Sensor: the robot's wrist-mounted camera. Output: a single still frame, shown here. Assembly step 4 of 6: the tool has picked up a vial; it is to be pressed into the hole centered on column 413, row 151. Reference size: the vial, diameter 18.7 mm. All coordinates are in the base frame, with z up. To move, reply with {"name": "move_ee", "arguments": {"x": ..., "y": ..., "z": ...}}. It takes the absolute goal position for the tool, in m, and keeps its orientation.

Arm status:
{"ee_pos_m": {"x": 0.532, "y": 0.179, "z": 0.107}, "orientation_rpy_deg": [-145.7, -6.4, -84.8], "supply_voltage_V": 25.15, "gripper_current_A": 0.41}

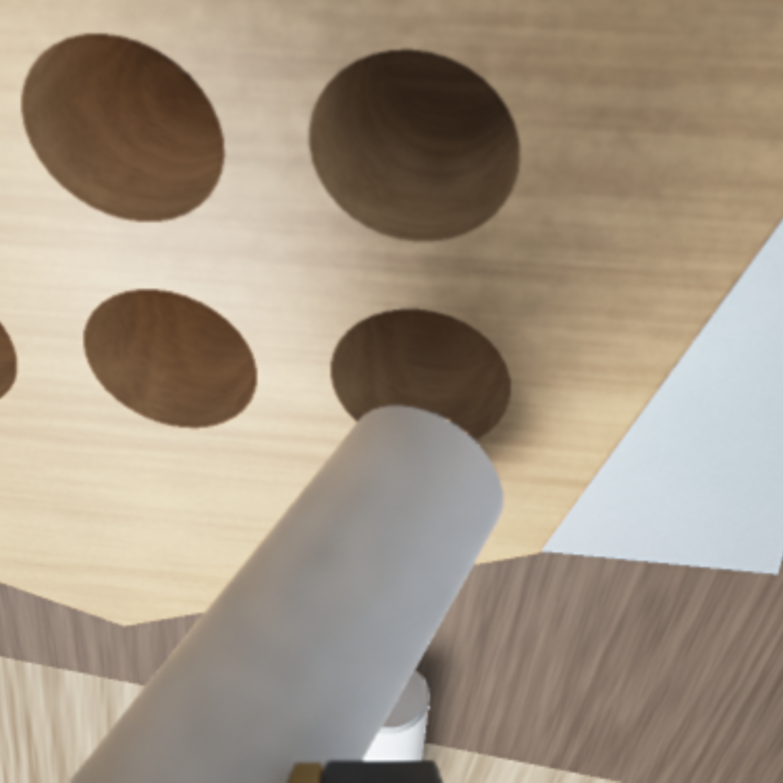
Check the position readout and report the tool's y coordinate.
0.179
